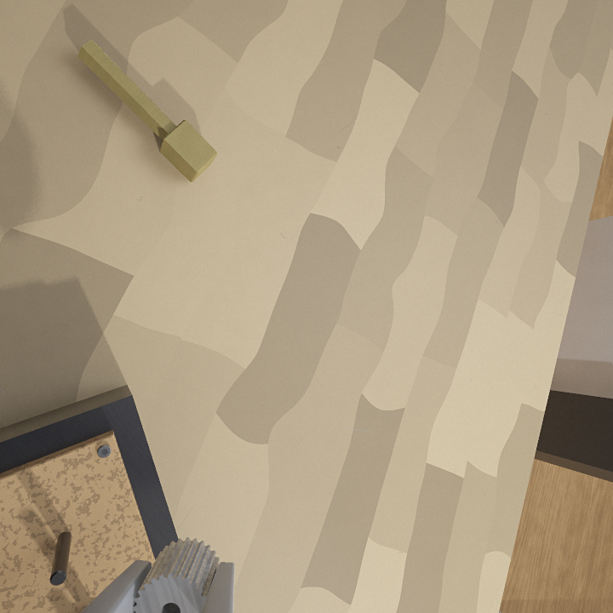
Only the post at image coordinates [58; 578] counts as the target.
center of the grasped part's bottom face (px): x=188, y=570
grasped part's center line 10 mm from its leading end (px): x=180, y=590
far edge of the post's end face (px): x=58, y=584
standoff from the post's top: 16.6 mm
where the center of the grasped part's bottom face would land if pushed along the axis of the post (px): x=180, y=548
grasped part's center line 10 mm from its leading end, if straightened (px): x=193, y=585
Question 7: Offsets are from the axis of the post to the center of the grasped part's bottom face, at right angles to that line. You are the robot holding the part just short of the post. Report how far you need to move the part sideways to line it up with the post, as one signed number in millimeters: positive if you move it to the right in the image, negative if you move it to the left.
-42.3 mm
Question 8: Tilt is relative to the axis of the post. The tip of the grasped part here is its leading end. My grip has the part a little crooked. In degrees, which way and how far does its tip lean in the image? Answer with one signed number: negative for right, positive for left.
-27°
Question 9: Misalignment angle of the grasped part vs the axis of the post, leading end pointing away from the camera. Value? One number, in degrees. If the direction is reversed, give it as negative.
-1
